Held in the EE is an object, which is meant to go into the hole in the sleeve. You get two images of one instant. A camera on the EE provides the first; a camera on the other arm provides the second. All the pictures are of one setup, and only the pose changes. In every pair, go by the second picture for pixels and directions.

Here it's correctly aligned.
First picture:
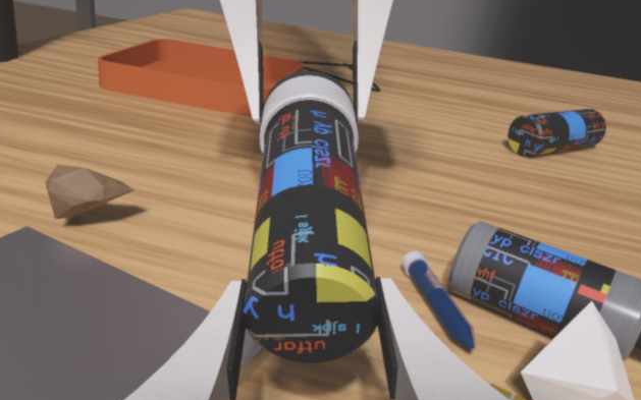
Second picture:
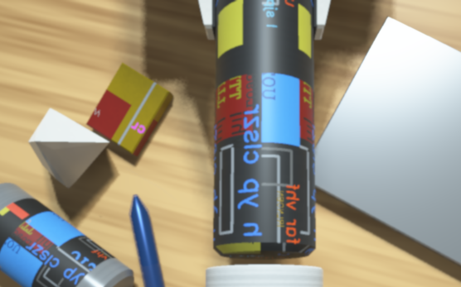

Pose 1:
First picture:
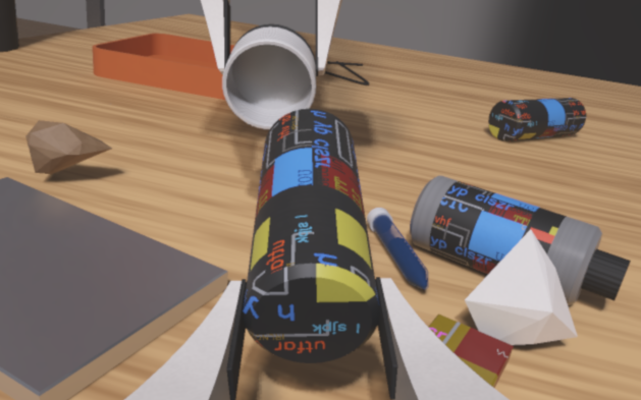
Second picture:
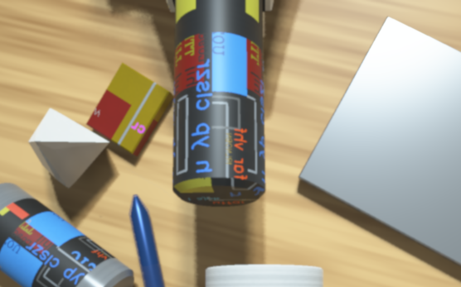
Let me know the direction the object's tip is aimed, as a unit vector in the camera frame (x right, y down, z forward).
[0.02, 0.99, -0.15]
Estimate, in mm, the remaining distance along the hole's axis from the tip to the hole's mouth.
25 mm

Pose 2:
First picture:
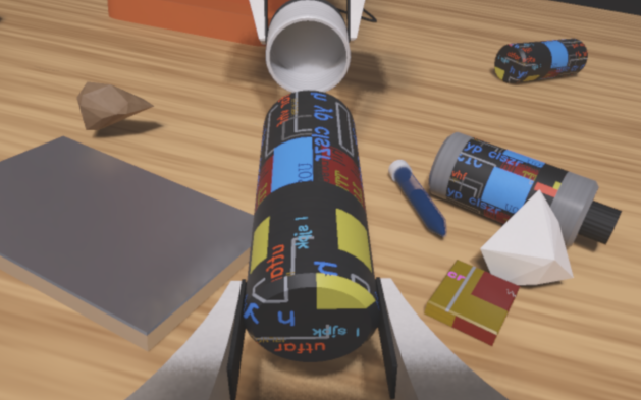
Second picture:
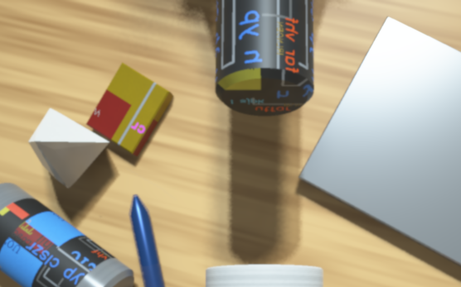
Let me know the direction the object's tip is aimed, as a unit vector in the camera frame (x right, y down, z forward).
[0.00, 0.99, -0.12]
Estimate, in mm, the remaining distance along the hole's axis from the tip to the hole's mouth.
53 mm

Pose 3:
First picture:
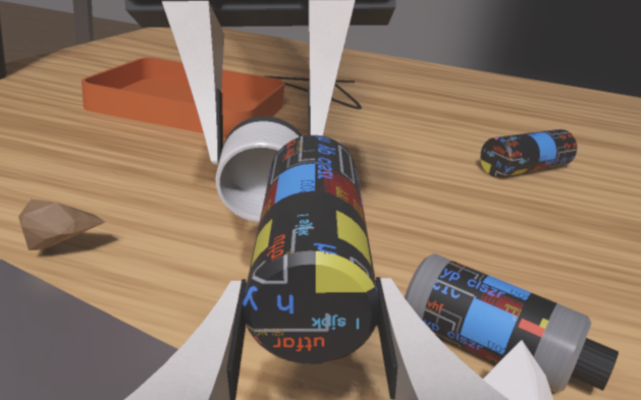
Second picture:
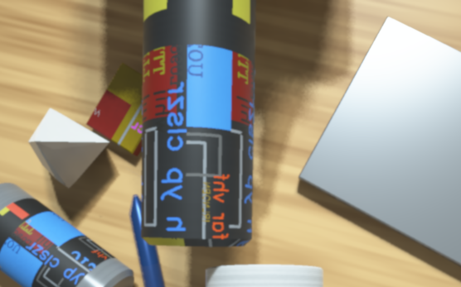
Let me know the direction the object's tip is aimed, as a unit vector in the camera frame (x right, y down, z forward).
[-0.02, 1.00, 0.03]
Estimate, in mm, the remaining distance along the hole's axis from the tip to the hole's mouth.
6 mm
